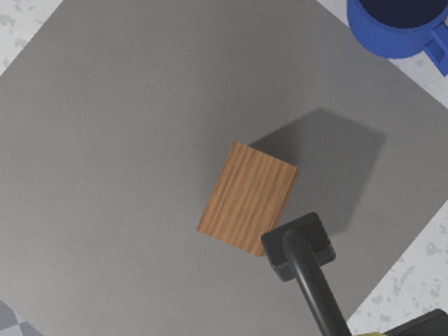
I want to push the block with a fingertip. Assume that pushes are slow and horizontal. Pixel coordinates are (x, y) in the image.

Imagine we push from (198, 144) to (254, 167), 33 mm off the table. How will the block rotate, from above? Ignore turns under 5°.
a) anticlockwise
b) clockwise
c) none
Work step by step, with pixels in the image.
In the image, it goes mostly right.
The center of mass is at (249, 200).
The push's line passes above the center of mass.
Pushing right, above the center of mass, turns it clockwise.
Answer: b
